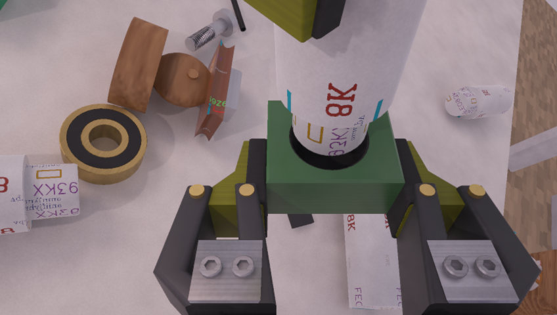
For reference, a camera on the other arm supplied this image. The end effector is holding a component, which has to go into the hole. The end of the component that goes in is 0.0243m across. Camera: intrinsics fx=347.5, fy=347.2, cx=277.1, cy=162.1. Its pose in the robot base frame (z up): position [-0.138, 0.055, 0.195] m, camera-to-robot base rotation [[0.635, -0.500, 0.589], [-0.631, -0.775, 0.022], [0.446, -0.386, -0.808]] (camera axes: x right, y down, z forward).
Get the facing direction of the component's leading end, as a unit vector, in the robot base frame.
[0.22, -0.44, -0.87]
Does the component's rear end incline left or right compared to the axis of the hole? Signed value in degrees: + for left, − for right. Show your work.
Leading end at (329, 127)
30 mm back along its center line: (339, 53)
If it were straight, that would be at (343, 54)
The difference has a component of 3.8 px left
At about 3.85 px/mm, that's 3.8 / 3.85 = 1.0 mm
Its rear end leans asin(1.0 / 30) = 2° that way, so its leading end points right
Answer: 2
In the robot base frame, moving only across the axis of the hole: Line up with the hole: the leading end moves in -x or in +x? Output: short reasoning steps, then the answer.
Move right ≈ 0.6 mm, along [0.45, -0.76, 0.46]
Move away from the camera ≈ -2.6 mm, along [0.87, 0.49, -0.02]
x: 0.6 × 0.45 + -2.6 × 0.87 = -2.0 mm
Answer: -x
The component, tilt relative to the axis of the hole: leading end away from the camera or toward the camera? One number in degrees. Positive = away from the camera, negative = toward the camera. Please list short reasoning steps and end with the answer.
Leading end at (329, 127)
30 mm back along its center line: (339, 53)
If it were straight, that would be at (343, 54)
The difference has a component of 0.5 px away from the camera
At about 2.49 px/mm, that's 0.5 / 2.49 = 0.2 mm
Its rear end leans asin(0.2 / 30) = 0° that way
Answer: 0
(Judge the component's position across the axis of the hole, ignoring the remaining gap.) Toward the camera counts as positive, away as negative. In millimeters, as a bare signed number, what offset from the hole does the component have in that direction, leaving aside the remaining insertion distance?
-2.6
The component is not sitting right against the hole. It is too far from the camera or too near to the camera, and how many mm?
Too far from the camera, by 2.6 mm.
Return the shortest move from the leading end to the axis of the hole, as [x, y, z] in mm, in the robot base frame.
[-2.0, -1.7, 0.3]
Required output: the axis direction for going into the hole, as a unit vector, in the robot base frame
[0.21, -0.41, -0.89]
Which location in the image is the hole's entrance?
(329, 136)
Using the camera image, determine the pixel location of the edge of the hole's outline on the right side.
(367, 143)
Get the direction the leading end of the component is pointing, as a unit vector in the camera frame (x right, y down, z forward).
[0.03, 0.57, 0.82]
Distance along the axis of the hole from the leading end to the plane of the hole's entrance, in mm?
1.5 mm
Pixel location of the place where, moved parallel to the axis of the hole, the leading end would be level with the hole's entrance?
(328, 130)
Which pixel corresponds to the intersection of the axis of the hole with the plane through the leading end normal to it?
(329, 133)
